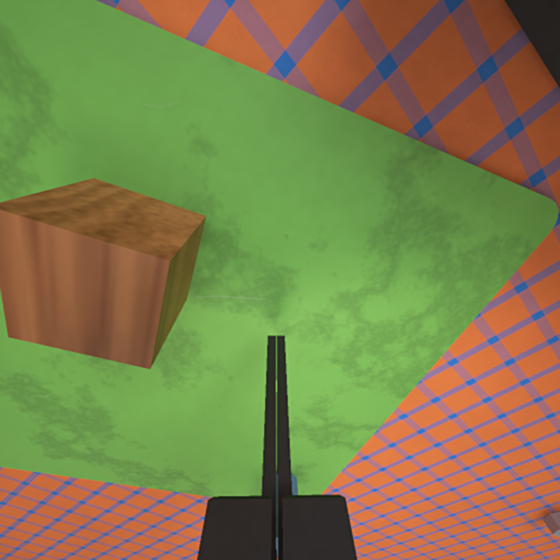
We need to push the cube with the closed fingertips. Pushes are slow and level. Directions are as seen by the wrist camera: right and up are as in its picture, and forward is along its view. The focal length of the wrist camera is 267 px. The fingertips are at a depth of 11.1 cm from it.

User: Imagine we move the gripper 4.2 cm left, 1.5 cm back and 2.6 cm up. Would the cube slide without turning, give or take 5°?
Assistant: Yes.
